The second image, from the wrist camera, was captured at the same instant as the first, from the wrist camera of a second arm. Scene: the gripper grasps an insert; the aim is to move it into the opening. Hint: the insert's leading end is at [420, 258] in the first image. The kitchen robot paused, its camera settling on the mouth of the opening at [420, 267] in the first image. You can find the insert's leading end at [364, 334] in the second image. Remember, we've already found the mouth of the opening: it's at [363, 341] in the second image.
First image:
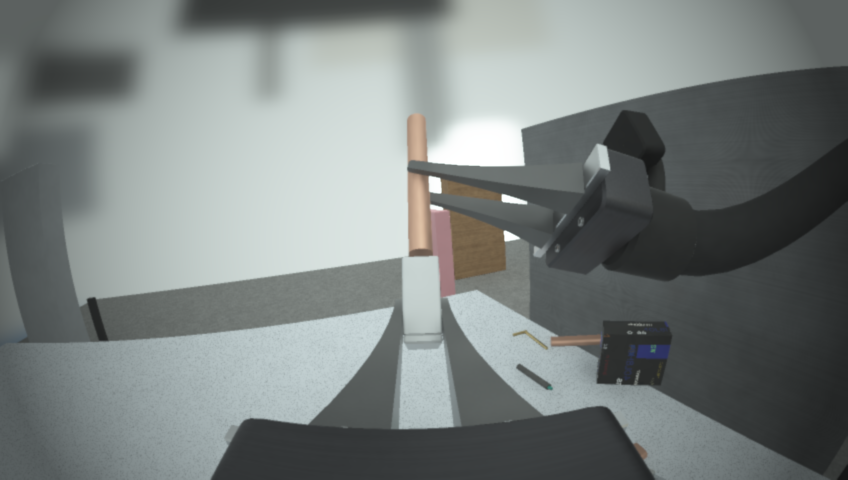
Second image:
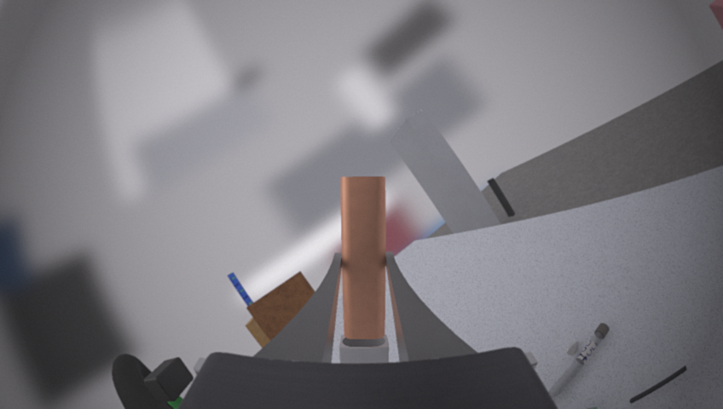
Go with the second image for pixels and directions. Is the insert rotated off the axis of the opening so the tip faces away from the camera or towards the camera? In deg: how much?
0 deg
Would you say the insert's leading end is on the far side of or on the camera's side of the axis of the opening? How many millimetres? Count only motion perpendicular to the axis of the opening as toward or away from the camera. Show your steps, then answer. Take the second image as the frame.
The second image: tip at [364, 334], opening at [363, 341]
The first image: tip at [420, 258], opening at [420, 267]
Let g be the gap along the axis, d the offset away from the second image's camera, and s the offset to the right in the second image
s ≈ 0.4 mm
In the second image it looks 4.1 mm out along the axis: 0.86 g + 0.51 d = 4.1
In the first image it looks 0.3 mm across the axis (right is positive): -1.0 d = 0.3
Solving: g = 4.9 mm, d = -0.3 mm
Final answer: camera's side, 0.3 mm
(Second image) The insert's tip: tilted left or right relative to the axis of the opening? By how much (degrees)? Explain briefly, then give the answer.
Tip at [364, 334]
50 mm back along its center line: [363, 253]
If it were straight, that would be at [362, 253]
The difference has a component of 0.7 px right
At about 1.83 px/mm, that's 0.7 / 1.83 = 0.4 mm
Its tail end leans asin(0.4 / 50) = 0° that way
Final answer: 0 deg
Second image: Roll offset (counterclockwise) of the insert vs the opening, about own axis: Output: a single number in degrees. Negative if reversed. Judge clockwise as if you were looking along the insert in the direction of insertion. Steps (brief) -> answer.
Across its tip, its midline runs from [344, 334] to [384, 334]
Matched to the opening, that would run from [344, 334] to [384, 334]
So it's rolled about 0°
Final answer: 0
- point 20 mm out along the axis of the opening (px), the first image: [419, 231]
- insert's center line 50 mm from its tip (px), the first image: [418, 177]
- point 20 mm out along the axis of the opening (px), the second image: [363, 311]
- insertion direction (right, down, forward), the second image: [0.02, 1.00, 0.03]
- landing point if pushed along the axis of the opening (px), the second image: [364, 341]
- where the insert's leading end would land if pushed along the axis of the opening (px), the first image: [421, 267]
